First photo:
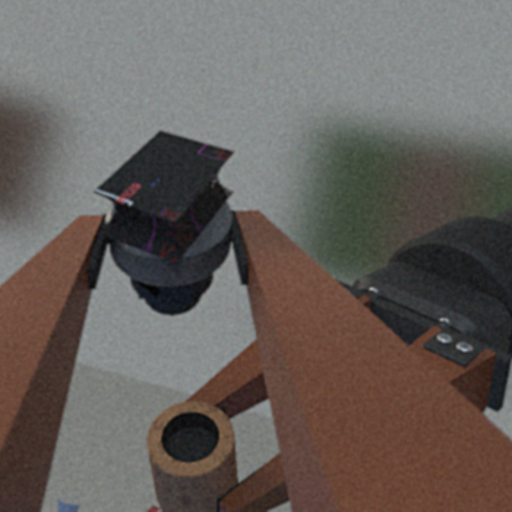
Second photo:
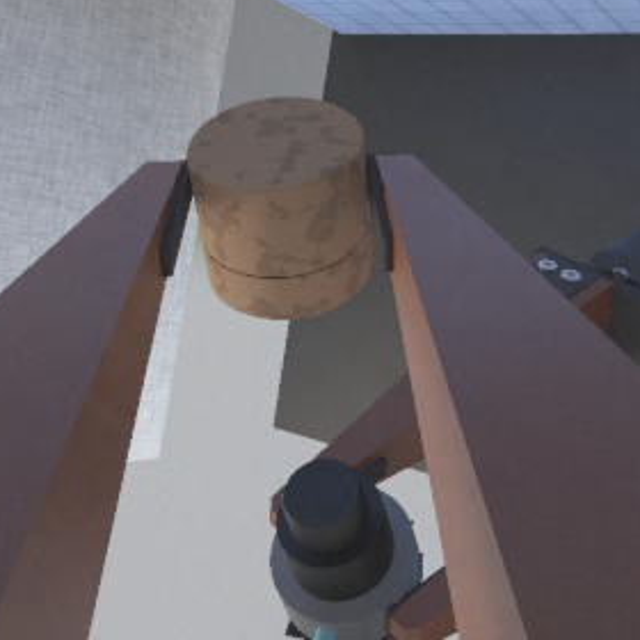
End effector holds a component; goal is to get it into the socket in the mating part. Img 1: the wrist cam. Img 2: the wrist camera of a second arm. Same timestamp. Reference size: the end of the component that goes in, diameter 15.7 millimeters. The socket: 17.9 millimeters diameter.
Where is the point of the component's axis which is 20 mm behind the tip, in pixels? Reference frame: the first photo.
(169, 236)
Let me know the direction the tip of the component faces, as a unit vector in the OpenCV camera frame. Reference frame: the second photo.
[-0.25, -0.83, -0.50]
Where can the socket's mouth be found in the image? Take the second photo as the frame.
(290, 264)
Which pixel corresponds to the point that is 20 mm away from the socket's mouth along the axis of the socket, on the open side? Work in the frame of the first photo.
(184, 389)
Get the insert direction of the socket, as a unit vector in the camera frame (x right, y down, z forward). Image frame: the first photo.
[0.10, 0.88, 0.46]
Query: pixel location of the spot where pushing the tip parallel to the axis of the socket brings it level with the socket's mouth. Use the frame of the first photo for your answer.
(191, 435)
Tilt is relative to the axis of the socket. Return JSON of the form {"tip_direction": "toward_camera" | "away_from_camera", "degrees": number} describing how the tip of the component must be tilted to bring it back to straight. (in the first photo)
{"tip_direction": "toward_camera", "degrees": 8}
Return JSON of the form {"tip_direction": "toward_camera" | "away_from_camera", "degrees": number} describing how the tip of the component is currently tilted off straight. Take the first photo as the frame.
{"tip_direction": "away_from_camera", "degrees": 8}
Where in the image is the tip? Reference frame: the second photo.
(320, 491)
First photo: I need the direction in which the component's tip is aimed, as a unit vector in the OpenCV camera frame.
[0.02, 0.82, 0.57]
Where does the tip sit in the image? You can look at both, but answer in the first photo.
(172, 293)
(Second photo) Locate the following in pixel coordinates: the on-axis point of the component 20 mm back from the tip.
(343, 553)
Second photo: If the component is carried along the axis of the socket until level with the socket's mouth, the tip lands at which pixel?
(291, 265)
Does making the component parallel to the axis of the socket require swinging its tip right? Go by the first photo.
Yes
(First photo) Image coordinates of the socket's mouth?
(190, 436)
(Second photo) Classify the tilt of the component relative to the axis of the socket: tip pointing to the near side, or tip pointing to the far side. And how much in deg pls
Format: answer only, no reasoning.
1° to the near side
